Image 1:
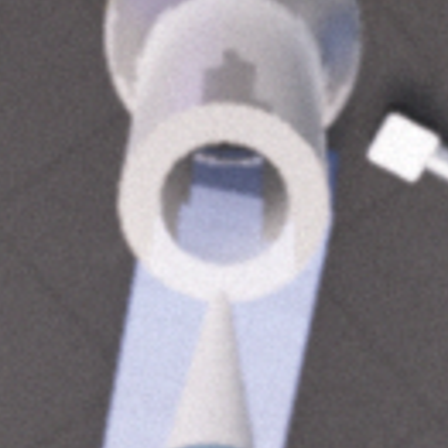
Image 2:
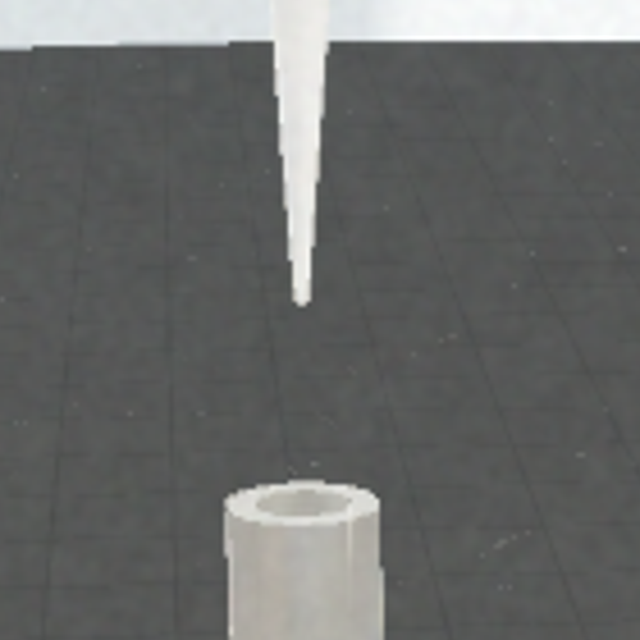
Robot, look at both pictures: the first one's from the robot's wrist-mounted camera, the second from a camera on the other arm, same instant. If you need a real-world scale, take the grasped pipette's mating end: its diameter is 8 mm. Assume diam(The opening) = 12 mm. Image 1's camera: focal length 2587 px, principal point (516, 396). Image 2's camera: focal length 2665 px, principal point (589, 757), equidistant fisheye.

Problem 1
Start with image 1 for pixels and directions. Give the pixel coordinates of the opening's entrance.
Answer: (224, 204)
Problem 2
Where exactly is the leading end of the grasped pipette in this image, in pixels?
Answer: (221, 298)
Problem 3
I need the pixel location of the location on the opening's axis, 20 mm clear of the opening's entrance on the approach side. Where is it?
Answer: (220, 277)
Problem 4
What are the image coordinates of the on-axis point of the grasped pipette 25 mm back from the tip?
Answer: (214, 415)
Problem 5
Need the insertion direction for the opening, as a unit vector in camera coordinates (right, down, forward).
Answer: [-0.09, -0.38, 0.92]
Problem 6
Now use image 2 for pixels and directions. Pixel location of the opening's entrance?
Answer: (302, 503)
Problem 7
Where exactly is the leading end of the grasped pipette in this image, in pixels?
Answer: (301, 301)
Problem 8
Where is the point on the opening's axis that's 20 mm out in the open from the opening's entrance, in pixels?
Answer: (300, 343)
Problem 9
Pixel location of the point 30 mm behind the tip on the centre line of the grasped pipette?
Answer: (299, 52)
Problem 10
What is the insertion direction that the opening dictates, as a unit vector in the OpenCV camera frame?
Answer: [-0.02, 0.93, 0.36]
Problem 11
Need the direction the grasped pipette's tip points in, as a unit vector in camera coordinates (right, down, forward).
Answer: [-0.02, 0.93, 0.37]
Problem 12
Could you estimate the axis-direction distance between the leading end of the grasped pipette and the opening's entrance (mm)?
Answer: 25.0 mm
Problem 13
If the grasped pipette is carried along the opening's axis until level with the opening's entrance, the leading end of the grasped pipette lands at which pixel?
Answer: (304, 503)
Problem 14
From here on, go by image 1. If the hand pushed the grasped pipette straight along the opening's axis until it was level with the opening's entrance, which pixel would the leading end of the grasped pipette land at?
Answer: (226, 205)
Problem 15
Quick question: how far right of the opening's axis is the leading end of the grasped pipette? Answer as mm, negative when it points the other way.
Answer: +0.2
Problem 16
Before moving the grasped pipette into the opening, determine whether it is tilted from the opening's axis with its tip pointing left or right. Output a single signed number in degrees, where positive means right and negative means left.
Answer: 0.0
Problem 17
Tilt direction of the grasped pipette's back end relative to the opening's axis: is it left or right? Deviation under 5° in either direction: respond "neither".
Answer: neither
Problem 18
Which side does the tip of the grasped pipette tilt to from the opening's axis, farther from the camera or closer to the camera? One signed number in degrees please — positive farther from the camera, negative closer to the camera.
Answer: -0.1
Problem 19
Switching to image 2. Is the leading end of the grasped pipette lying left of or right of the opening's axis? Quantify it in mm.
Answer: Right, 0.2 mm
